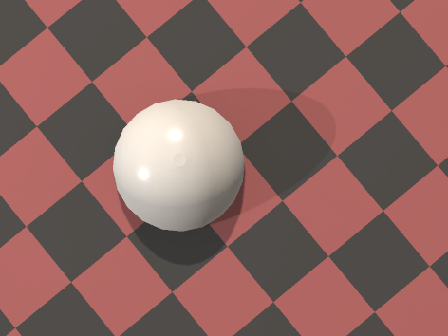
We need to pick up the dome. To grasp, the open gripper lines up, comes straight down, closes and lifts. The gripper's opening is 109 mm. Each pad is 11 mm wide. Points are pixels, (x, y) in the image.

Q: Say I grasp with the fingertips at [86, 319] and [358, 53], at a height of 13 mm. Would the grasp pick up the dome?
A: No.
